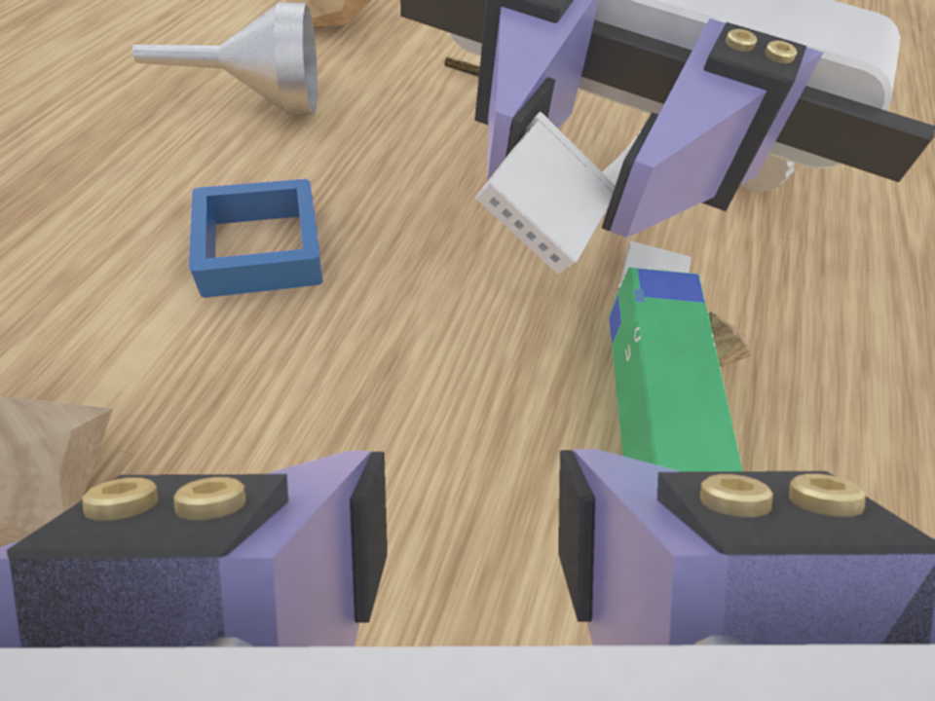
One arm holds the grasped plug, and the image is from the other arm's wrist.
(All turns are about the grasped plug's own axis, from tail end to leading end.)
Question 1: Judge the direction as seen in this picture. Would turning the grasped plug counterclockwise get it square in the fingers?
yes
